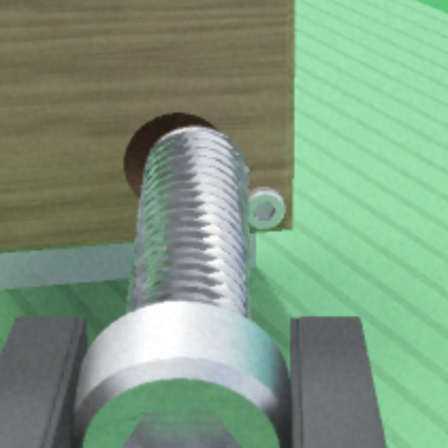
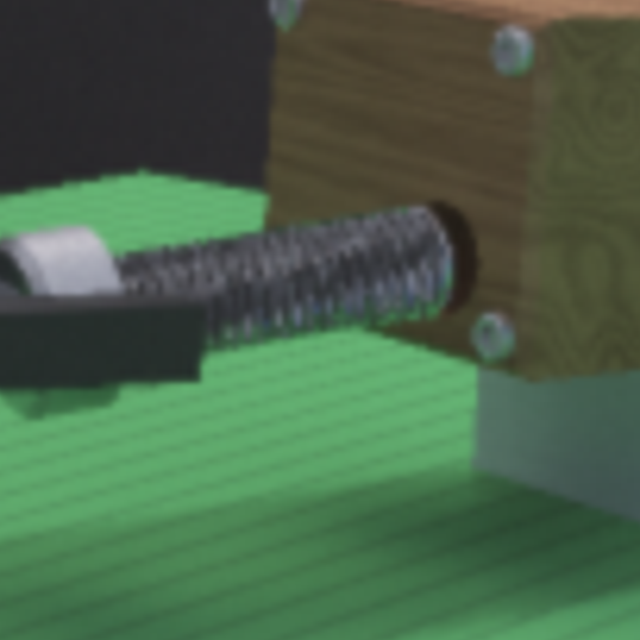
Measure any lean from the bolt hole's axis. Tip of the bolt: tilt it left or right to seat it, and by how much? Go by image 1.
Left by 11°
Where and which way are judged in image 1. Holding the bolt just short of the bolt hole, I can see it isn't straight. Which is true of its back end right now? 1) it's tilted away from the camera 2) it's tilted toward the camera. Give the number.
1
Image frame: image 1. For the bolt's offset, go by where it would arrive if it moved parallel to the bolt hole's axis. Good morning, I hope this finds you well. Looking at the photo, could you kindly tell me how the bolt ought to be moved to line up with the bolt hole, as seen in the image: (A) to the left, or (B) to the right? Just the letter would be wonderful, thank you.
A
